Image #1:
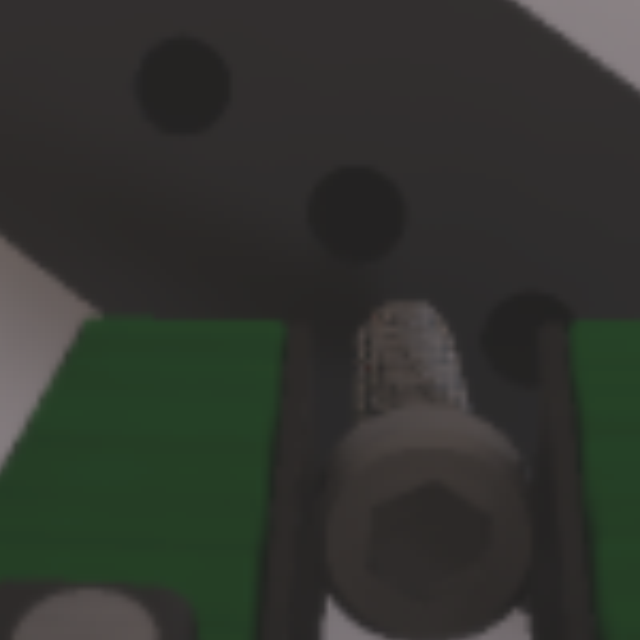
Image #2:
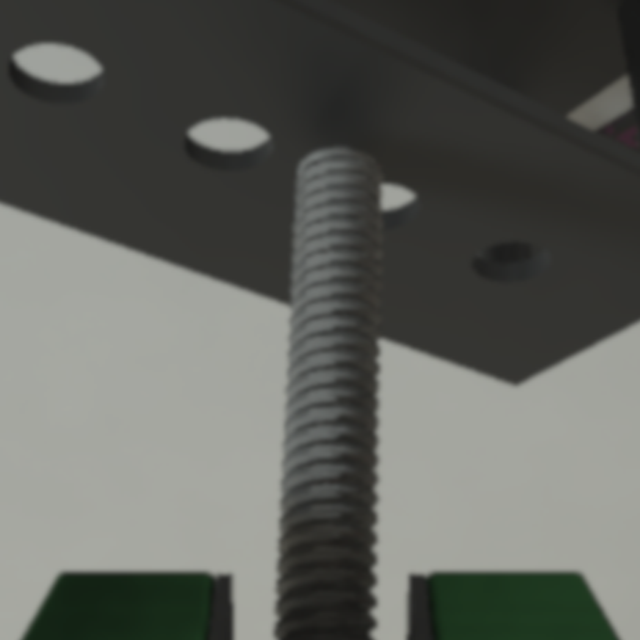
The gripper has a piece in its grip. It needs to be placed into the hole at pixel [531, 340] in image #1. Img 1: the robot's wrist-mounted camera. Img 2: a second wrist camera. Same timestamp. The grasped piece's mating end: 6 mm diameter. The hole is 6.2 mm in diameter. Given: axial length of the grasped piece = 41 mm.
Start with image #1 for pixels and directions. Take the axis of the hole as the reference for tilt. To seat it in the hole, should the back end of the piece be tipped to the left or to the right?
left

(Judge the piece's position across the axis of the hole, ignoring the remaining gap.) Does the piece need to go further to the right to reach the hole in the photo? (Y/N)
Y
